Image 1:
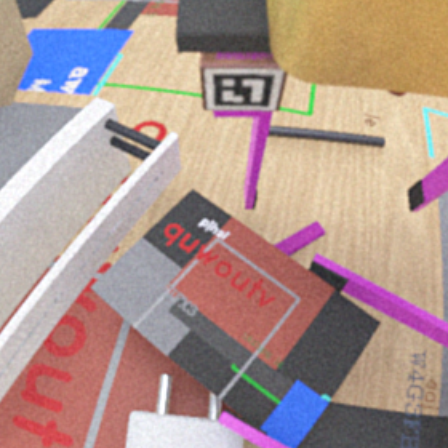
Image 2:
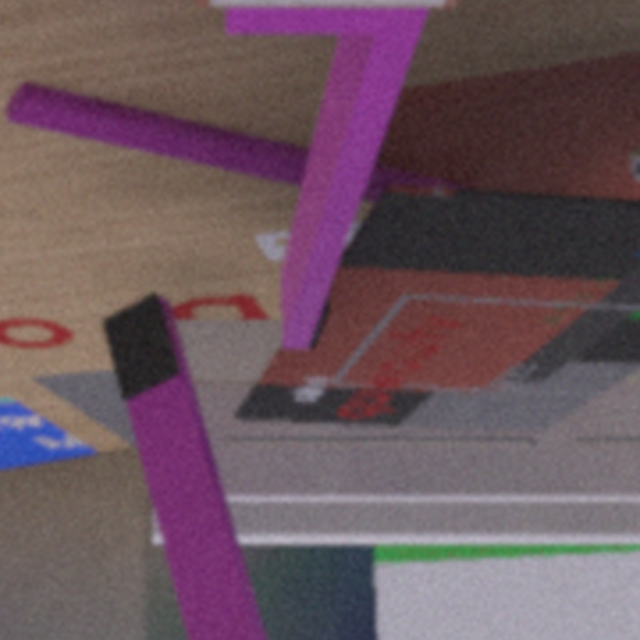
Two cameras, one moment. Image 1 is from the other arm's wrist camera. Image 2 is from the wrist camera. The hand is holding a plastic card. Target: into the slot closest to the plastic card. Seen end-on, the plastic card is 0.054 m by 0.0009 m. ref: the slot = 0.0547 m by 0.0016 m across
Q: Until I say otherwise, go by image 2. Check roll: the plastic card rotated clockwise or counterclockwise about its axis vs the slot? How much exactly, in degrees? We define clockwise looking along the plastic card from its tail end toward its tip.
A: 0°

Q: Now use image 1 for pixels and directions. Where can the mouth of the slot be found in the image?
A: [120, 221]

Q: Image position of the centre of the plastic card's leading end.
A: [143, 235]

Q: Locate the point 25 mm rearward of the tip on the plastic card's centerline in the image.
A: [195, 276]

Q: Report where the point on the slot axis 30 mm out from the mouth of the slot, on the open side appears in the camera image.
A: [186, 259]

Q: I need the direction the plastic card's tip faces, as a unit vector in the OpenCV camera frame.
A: [-0.78, -0.57, 0.28]

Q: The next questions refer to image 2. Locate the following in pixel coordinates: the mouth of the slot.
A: [380, 441]

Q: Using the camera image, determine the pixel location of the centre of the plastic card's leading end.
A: [391, 423]

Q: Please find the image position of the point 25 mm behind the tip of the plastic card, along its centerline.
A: [441, 377]

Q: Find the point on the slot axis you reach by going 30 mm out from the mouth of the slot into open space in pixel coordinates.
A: [411, 394]

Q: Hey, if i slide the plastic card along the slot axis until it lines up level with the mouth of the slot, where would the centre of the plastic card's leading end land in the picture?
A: [380, 439]

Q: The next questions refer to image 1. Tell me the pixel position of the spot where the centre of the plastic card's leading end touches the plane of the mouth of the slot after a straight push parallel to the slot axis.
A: [120, 221]
